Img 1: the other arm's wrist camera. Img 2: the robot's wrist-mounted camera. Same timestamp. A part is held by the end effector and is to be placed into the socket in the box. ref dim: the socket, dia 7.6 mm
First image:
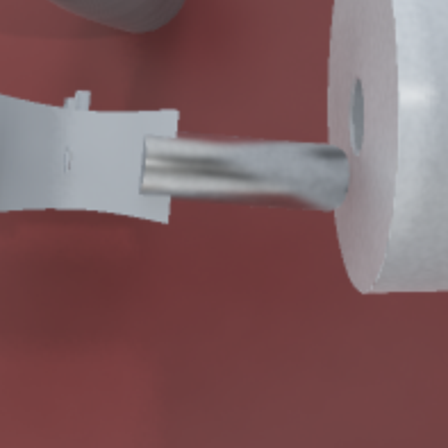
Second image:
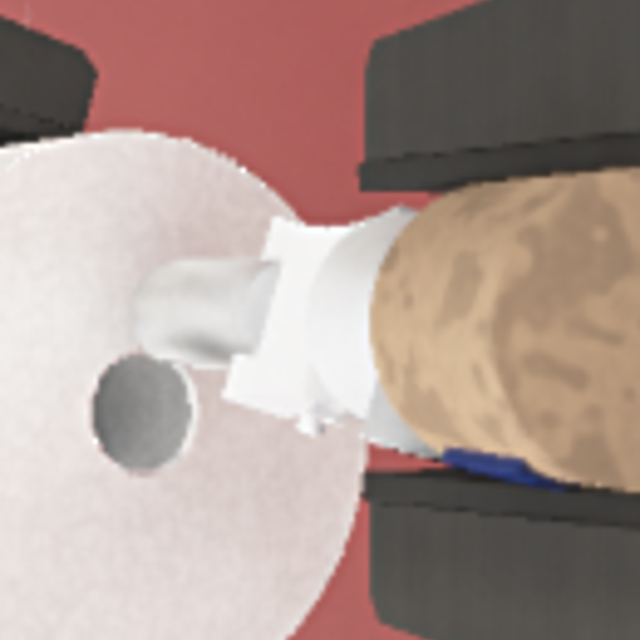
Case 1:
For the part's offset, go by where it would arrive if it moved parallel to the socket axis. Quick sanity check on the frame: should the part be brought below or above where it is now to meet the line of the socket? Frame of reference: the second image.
Below
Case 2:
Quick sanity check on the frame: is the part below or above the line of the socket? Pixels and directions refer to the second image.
Above
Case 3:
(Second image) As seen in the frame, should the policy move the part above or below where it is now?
Below
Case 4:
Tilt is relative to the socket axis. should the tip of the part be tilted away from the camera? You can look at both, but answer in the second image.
no
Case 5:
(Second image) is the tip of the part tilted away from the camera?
yes
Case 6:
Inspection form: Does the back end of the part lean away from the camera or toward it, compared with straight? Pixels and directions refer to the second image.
The back end leans 15.2° toward the camera.
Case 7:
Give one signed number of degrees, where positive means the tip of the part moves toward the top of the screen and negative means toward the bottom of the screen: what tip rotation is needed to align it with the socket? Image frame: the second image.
-1.6
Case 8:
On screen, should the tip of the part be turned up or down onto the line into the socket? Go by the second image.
down
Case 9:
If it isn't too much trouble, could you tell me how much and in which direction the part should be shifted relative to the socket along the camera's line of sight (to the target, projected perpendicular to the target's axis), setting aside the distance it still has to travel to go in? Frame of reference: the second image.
1.0 mm toward the camera
